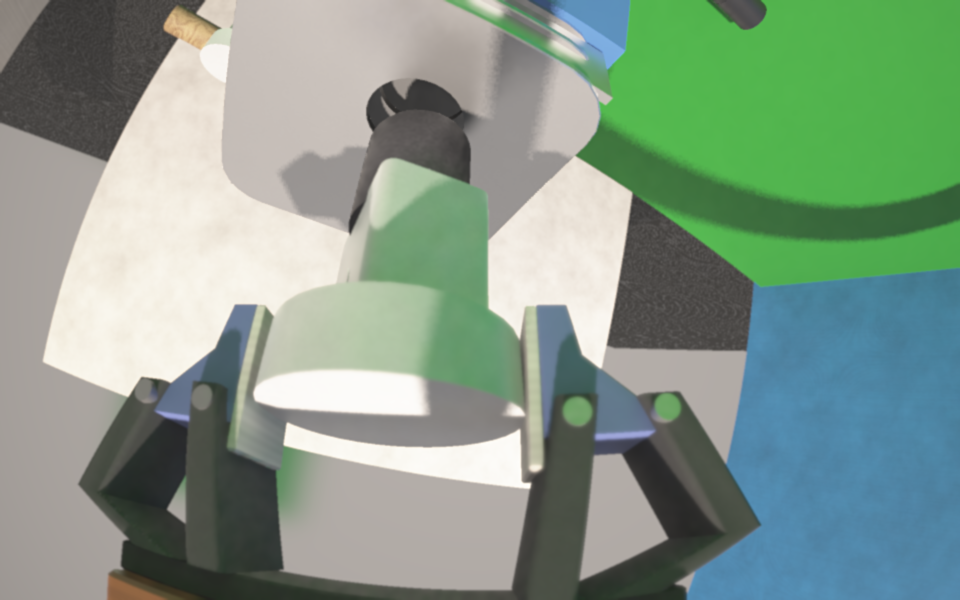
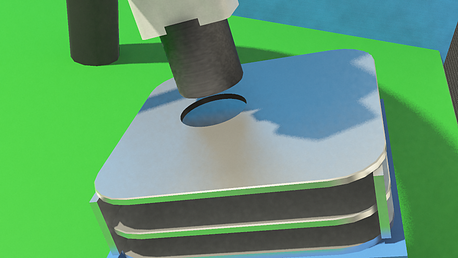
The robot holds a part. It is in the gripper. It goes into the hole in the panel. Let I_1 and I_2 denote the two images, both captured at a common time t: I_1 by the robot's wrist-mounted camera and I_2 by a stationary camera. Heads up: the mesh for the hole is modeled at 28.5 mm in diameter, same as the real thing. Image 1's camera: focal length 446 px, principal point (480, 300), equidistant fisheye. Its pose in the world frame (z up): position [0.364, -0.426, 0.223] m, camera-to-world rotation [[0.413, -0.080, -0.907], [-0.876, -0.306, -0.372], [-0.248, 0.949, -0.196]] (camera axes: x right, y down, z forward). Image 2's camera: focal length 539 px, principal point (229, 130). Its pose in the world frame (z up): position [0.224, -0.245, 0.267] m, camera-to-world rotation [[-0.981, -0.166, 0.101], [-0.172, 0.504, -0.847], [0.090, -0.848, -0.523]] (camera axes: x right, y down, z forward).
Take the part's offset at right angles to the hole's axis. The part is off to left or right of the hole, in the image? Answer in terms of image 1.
Right
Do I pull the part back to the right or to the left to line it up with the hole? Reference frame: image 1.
left
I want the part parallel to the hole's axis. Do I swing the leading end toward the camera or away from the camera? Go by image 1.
toward
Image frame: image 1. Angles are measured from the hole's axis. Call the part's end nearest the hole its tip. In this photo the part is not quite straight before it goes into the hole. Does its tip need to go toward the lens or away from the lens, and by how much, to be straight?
Toward the lens, 3°
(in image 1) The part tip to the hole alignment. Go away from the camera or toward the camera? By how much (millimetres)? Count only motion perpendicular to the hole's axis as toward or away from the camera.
toward, 2 mm
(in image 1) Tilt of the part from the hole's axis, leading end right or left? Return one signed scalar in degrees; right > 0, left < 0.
-5
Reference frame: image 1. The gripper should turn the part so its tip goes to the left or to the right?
So the tip goes to the right.
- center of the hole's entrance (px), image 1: (414, 119)
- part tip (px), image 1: (420, 148)
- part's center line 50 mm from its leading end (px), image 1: (399, 310)
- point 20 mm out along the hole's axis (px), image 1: (398, 167)
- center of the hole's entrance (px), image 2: (213, 109)
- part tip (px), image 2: (212, 84)
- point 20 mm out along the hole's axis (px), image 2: (200, 65)
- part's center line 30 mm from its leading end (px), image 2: (189, 15)
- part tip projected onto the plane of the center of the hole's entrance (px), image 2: (217, 104)
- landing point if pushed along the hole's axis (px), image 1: (426, 127)
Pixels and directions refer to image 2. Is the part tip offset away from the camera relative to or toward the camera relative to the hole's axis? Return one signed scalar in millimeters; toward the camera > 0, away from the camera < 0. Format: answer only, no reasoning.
-4
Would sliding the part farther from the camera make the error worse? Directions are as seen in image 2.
Yes
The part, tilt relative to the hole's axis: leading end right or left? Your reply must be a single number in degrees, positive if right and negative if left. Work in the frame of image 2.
3
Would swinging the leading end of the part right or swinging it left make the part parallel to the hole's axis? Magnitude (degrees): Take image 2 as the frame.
left, 3°
